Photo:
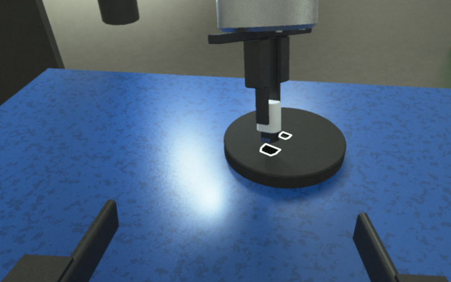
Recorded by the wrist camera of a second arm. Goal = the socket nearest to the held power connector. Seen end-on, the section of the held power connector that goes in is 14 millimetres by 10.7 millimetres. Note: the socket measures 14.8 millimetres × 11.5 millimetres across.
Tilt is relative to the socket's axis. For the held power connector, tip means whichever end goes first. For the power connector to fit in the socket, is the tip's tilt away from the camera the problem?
No

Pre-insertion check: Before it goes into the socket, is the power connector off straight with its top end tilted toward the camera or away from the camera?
Its top end is tilted 16.8° away from the camera.

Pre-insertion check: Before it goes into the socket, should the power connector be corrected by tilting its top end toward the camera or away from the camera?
Its top end should be tilted 16.8° toward the camera.
